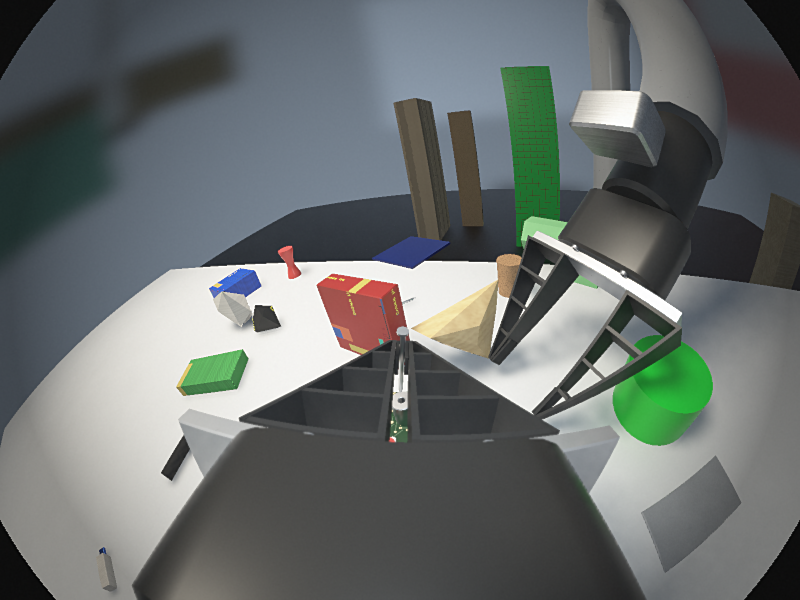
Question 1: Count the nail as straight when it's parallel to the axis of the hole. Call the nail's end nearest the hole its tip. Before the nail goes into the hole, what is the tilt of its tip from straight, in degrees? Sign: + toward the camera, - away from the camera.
-8°

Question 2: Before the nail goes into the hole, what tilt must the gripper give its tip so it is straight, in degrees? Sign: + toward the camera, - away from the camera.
+8°

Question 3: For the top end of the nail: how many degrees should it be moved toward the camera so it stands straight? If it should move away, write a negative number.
-8°

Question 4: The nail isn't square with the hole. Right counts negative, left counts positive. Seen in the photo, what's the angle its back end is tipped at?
-10°

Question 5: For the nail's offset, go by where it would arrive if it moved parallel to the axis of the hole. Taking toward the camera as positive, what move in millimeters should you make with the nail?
2 mm
